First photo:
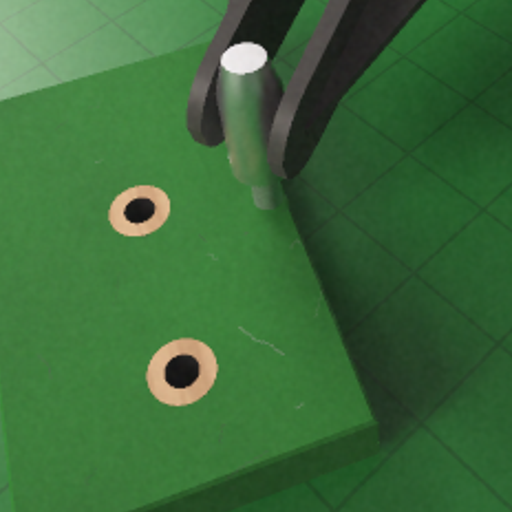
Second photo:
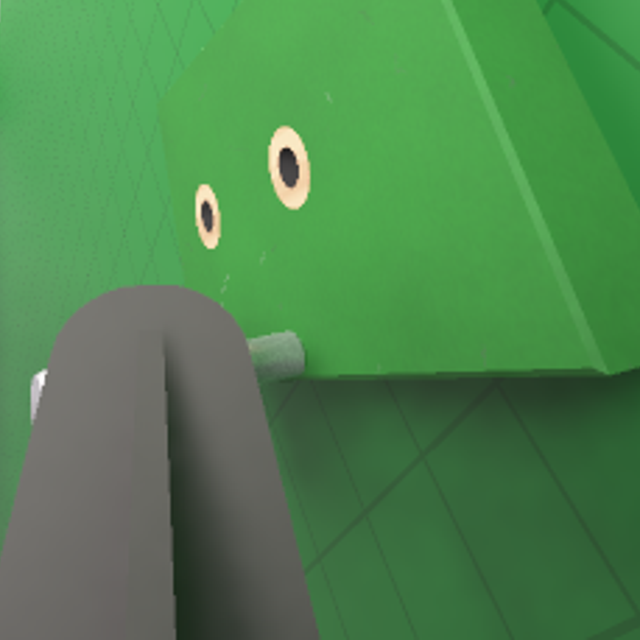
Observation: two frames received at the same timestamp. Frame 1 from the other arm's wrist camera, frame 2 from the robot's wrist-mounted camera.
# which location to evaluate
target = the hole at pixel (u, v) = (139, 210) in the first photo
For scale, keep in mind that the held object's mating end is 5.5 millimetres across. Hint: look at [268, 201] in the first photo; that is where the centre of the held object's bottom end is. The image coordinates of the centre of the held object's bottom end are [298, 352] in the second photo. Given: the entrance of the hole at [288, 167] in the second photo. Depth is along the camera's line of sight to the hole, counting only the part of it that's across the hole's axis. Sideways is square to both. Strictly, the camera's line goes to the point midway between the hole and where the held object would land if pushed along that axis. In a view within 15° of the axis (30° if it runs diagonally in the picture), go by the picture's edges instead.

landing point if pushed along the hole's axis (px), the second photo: [304, 350]
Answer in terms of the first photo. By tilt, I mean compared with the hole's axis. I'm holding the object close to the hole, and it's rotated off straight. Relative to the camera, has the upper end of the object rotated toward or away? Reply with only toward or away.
away
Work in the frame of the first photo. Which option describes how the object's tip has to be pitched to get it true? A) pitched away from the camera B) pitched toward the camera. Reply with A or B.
A
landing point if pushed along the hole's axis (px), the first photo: [269, 204]
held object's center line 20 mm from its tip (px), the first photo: [256, 128]
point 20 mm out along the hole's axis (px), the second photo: [161, 179]
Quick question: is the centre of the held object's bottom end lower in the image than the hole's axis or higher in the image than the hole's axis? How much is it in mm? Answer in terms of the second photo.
24.1 mm lower
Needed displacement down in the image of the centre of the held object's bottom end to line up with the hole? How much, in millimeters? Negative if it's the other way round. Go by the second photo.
-24.1
